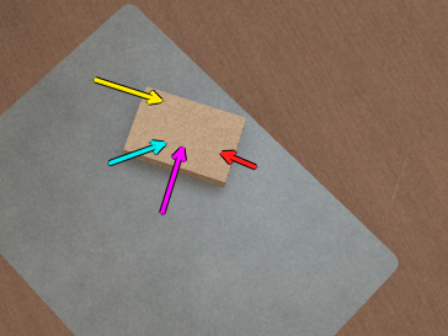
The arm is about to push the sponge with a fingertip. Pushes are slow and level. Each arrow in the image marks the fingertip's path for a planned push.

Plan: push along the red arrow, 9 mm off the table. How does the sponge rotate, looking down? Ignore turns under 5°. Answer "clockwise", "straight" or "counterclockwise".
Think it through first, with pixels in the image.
The push goes from (254, 166) to (223, 153).
In the image, it goes mostly left.
The center of mass is at (185, 137).
The push's line passes through the center of mass.
Pushing left, through the center of mass, slides it with almost no turn.
Answer: straight
